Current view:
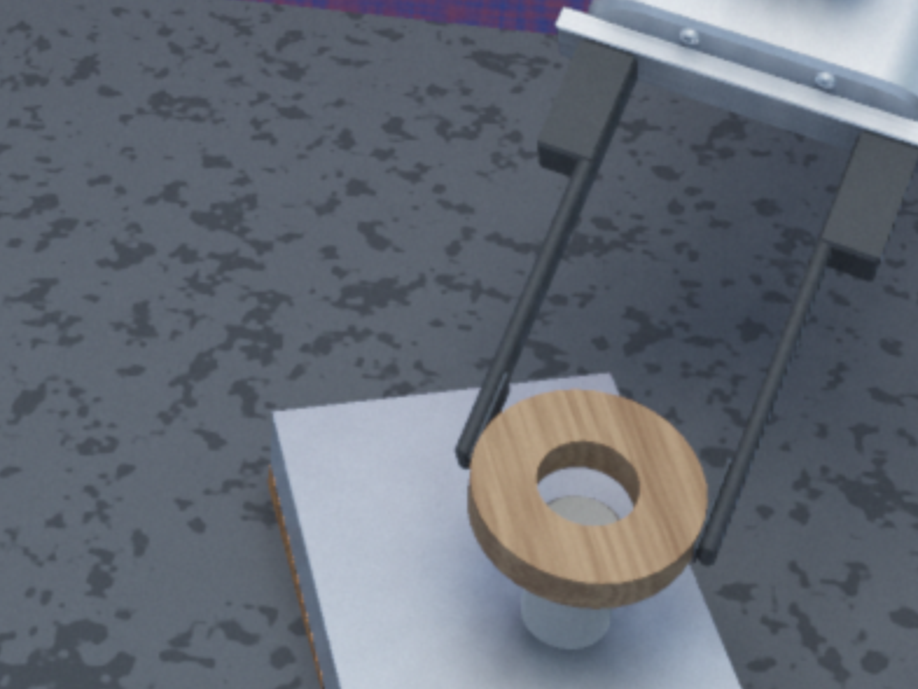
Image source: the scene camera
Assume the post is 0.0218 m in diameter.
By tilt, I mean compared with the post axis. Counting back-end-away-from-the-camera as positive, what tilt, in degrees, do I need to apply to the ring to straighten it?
6 degrees
